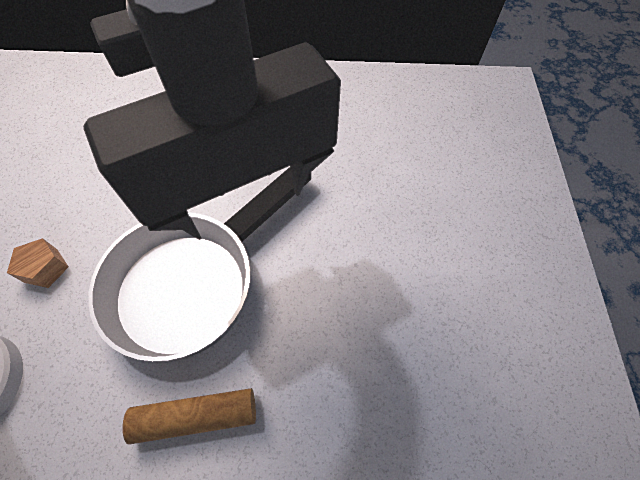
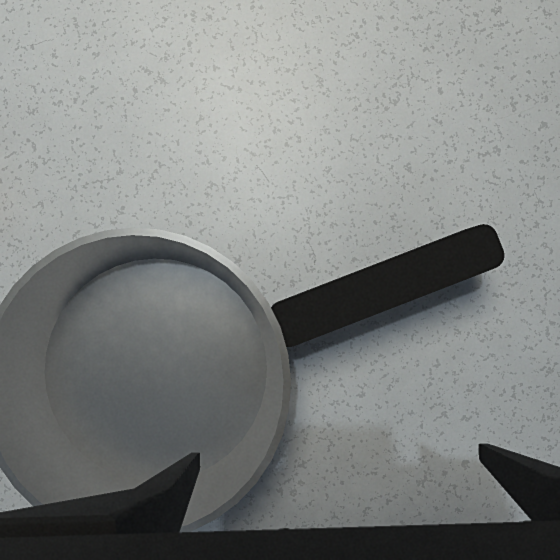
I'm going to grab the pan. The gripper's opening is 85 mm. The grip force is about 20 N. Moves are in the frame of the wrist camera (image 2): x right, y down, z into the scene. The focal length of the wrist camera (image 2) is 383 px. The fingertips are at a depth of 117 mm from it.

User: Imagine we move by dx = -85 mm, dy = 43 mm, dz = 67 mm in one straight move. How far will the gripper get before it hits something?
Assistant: About 104 mm

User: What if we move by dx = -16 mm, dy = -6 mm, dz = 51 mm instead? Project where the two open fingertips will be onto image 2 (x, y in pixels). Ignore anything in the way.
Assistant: (187, 391) and (381, 385)

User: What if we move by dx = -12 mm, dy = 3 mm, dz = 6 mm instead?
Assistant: (168, 460) and (432, 452)

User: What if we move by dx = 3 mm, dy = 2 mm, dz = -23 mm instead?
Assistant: (191, 514) and (539, 503)
